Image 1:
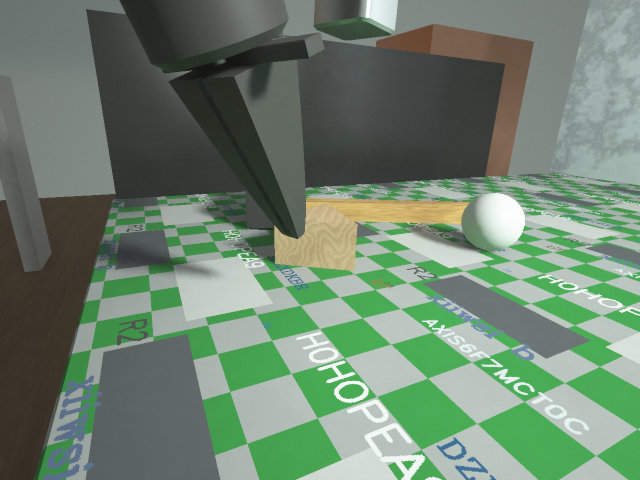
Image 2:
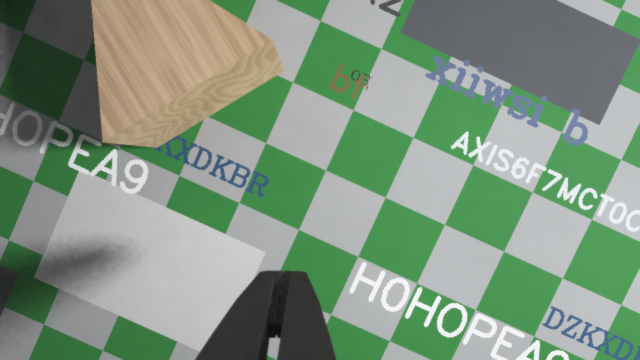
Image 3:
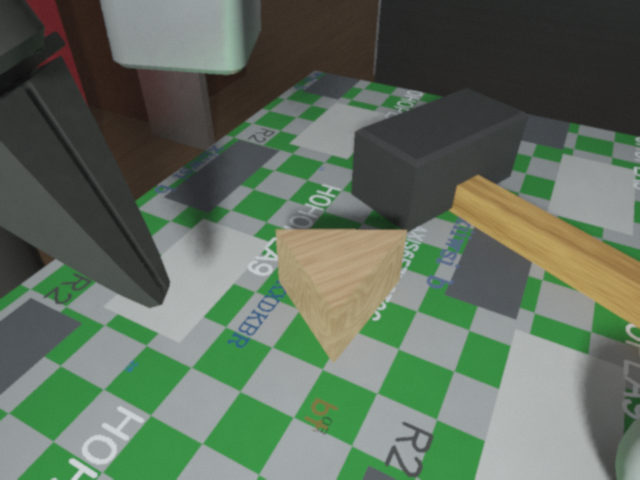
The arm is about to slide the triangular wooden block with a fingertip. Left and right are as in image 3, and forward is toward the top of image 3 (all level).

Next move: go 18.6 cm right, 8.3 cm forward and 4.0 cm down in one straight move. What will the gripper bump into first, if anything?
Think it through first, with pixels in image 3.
Path of the gripper's tip: (162, 296) to (508, 243)
Height above the table: 4.9 cm to 1.0 cm
After 6.4 cm, a finger hits the triangular wooden block at (301, 264).
Answer: The triangular wooden block
